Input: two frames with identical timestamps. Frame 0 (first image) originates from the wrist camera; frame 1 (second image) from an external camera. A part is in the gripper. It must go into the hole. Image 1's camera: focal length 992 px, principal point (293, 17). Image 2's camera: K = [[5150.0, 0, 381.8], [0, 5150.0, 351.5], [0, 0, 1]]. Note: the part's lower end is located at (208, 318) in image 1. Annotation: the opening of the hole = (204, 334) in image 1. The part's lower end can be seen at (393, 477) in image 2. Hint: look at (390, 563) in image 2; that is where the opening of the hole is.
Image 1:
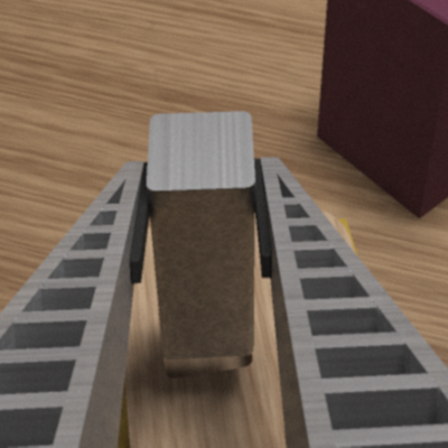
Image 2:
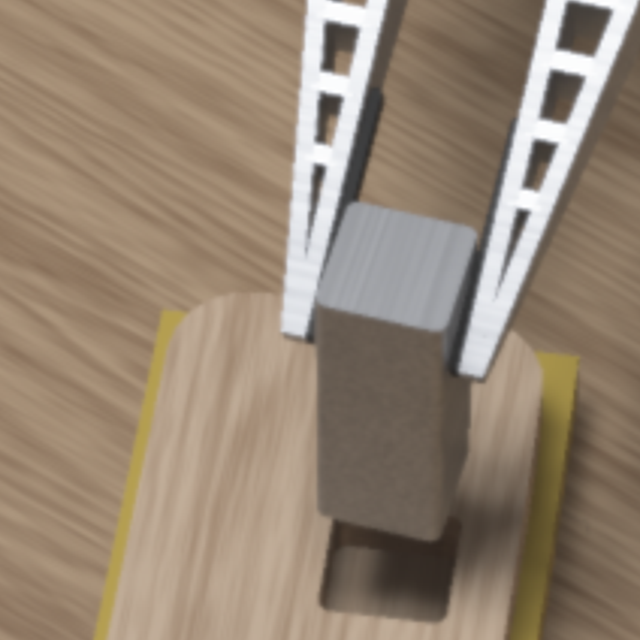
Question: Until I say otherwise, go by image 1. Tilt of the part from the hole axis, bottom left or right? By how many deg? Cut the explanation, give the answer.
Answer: right, 1°
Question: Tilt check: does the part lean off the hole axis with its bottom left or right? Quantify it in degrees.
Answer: right, 1°
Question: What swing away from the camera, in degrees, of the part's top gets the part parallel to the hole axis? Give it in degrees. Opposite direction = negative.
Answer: 0
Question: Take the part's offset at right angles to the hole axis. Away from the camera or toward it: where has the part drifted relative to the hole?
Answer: Toward it
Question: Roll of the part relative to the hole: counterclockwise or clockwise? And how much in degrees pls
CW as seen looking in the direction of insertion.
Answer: clockwise, 8°
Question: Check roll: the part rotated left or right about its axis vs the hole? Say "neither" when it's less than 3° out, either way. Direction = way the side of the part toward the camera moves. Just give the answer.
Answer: left
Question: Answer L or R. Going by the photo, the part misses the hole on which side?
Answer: R
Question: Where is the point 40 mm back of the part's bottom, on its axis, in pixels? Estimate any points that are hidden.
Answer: (202, 178)
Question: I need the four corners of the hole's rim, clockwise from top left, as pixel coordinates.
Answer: (157, 305), (239, 292), (254, 365), (166, 379)
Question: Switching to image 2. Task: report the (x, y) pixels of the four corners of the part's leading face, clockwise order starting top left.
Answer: (349, 413), (472, 441), (438, 543), (314, 514)
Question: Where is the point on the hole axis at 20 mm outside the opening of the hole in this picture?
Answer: (389, 479)
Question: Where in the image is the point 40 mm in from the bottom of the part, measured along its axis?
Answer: (396, 299)
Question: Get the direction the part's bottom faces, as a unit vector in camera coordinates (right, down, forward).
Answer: [-0.01, 0.59, 0.81]
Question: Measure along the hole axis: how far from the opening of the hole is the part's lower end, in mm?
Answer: 13.0 mm
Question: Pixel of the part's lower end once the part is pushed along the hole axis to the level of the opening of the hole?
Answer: (394, 532)
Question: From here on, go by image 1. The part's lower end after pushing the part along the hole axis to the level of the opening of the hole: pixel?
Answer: (209, 356)
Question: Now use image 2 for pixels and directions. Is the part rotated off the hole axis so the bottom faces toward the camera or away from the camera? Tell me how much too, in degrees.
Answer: 0°
